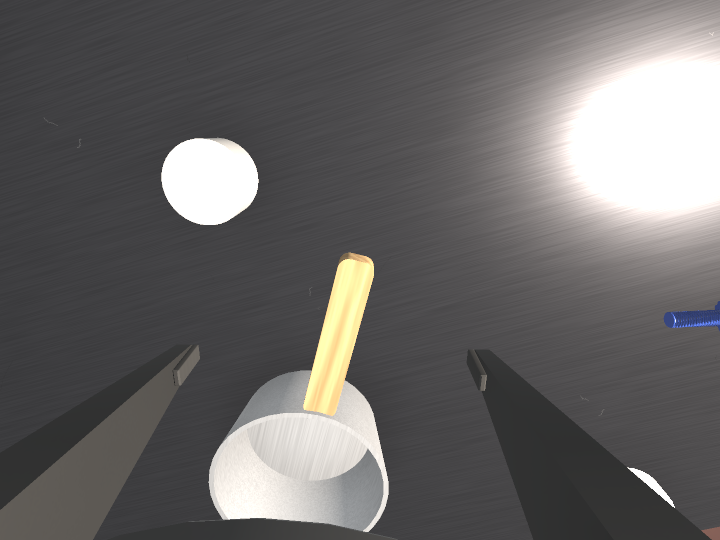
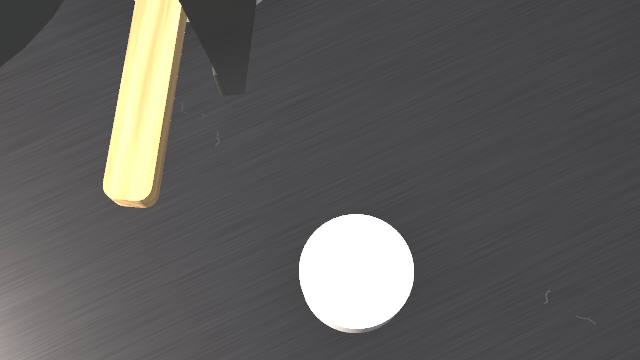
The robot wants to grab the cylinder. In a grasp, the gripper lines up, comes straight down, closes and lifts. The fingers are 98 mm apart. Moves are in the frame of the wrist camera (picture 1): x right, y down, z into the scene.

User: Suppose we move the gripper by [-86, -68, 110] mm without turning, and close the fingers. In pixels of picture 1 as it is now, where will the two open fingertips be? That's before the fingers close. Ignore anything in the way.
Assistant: [127, 208] and [284, 211]

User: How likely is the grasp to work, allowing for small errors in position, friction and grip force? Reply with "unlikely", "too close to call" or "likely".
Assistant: unlikely
